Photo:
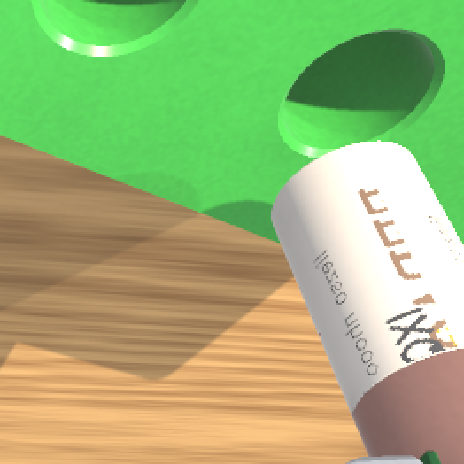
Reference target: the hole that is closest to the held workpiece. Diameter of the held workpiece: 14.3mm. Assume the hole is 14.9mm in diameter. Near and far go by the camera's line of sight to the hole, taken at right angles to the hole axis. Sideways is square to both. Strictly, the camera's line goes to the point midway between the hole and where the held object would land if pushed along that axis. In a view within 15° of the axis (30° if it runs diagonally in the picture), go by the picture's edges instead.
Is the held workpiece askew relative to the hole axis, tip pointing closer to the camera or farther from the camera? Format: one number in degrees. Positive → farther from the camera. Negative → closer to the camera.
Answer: -2

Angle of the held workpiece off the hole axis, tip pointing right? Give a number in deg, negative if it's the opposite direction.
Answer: -2

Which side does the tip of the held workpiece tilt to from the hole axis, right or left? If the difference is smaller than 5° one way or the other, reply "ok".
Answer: ok

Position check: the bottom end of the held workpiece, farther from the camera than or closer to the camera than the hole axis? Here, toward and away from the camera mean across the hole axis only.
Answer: farther
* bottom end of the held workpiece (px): (341, 192)
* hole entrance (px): (359, 98)
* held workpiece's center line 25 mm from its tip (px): (438, 394)
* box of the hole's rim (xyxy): [285, 36, 436, 153]
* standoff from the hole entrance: 8.9 mm
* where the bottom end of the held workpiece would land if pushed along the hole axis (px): (317, 134)
